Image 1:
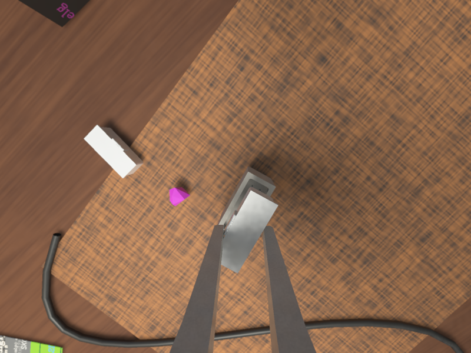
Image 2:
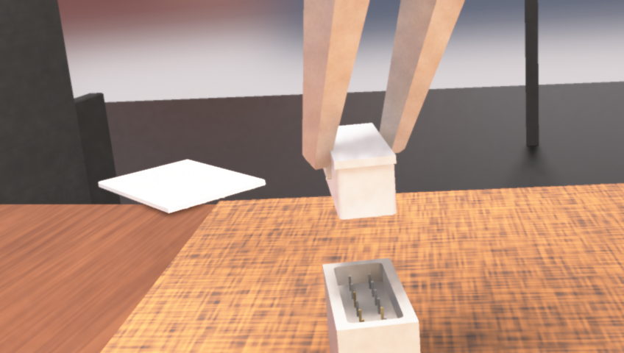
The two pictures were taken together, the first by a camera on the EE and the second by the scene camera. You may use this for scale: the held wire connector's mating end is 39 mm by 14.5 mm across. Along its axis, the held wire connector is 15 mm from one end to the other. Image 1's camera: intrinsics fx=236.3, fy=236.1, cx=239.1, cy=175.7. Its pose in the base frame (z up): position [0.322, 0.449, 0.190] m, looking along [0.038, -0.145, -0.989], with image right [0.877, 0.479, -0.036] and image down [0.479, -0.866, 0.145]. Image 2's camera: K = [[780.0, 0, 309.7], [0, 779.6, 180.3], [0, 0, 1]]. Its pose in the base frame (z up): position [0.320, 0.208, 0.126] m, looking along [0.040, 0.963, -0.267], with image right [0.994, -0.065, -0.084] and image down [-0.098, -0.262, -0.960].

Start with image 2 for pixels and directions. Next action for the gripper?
It's lined up and straight, so slide it straight in.
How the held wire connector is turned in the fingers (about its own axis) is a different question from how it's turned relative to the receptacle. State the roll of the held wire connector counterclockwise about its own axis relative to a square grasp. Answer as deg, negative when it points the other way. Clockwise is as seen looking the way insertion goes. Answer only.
-27
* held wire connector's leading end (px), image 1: [244, 222]
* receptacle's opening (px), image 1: [245, 208]
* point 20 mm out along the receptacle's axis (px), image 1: [244, 217]
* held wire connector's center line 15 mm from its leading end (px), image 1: [244, 232]
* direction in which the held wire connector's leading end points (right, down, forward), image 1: [0.04, -0.15, 0.99]
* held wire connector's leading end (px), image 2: [358, 195]
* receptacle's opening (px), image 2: [365, 290]
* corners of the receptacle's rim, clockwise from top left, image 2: [333, 267], [381, 262], [404, 317], [347, 323]
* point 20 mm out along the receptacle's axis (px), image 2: [361, 223]
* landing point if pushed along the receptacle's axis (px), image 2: [365, 290]
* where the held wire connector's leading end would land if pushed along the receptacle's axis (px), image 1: [245, 208]
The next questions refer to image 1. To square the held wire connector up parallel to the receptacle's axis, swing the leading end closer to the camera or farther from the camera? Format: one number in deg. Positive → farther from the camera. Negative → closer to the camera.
0
